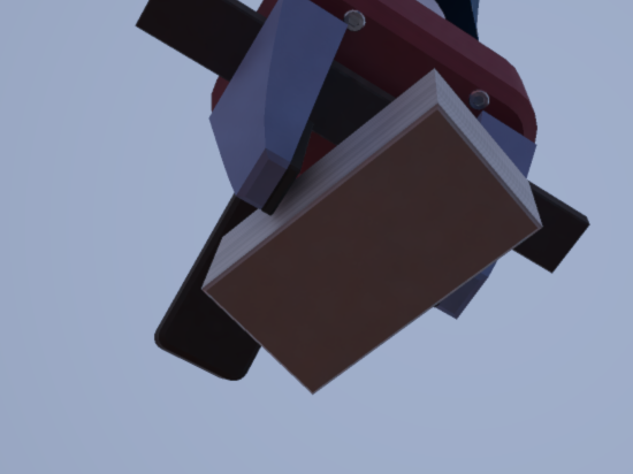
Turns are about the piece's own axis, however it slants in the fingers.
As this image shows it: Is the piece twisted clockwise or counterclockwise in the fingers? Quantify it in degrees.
Clockwise, 18°
